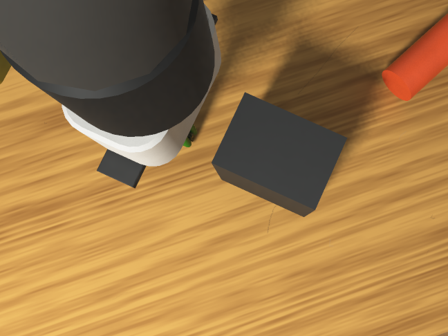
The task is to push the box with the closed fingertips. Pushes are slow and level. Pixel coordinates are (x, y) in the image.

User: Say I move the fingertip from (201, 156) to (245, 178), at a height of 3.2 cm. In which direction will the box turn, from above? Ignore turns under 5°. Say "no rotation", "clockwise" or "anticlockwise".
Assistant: anticlockwise
